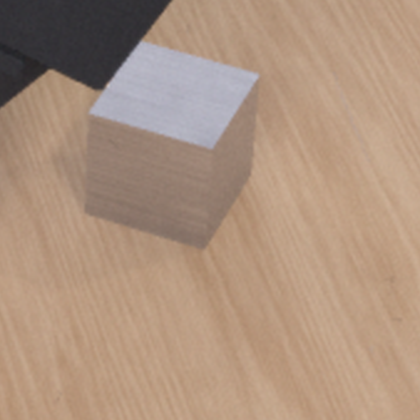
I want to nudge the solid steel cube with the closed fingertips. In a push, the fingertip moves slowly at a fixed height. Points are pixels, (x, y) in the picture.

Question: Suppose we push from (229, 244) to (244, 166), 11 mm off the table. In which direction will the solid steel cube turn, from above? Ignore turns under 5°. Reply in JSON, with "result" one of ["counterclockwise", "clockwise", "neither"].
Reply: {"result": "counterclockwise"}
